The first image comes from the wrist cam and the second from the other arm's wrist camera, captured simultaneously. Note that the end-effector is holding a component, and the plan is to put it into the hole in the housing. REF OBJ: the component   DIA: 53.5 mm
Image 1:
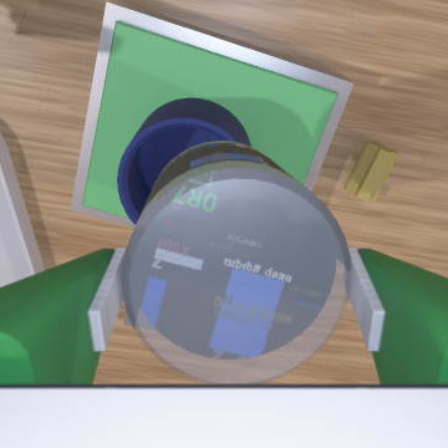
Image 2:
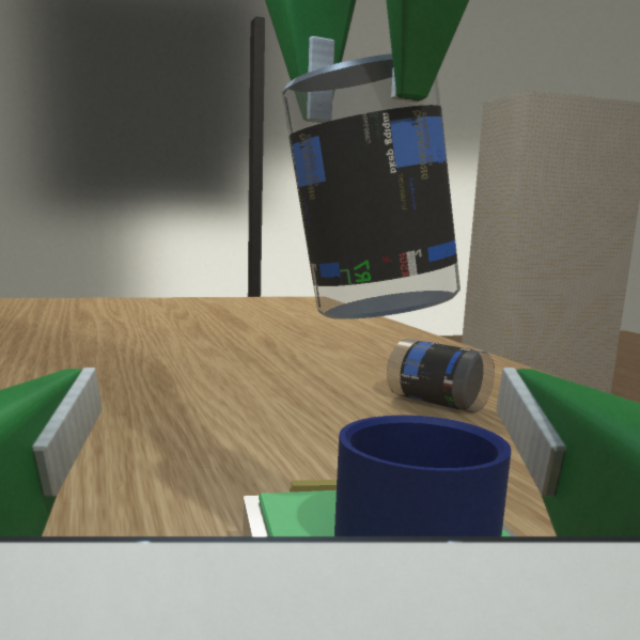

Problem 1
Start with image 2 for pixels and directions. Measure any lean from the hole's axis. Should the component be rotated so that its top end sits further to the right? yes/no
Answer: yes

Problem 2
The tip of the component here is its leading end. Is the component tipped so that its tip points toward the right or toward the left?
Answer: Its tip points toward the right.

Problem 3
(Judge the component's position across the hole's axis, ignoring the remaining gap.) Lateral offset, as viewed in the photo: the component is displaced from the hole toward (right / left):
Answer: Left

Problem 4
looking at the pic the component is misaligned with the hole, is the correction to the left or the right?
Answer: to the right

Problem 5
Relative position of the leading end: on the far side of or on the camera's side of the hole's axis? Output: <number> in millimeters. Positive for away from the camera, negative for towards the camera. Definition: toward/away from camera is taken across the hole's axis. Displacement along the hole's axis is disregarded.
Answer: 9.6

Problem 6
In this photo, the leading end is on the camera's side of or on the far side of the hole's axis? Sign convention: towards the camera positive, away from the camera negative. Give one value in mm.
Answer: -9.6

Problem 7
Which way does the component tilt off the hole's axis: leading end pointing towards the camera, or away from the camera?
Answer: away

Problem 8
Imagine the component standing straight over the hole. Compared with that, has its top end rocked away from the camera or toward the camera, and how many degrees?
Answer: Toward the camera, 3 degrees.
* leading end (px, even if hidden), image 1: (221, 213)
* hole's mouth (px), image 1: (186, 187)
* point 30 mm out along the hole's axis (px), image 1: (180, 212)
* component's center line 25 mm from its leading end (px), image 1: (225, 229)
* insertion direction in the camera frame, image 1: [0.00, -0.46, 0.89]
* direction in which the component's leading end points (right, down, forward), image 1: [-0.08, -0.29, 0.95]
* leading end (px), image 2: (388, 304)
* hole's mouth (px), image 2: (423, 439)
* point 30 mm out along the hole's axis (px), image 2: (429, 361)
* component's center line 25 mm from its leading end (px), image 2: (379, 236)
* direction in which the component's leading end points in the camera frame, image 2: [0.17, 0.95, 0.25]
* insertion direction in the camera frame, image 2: [-0.03, 0.97, 0.24]
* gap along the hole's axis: 49.0 mm
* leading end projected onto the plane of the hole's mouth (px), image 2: (380, 428)
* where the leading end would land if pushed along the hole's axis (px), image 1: (224, 172)
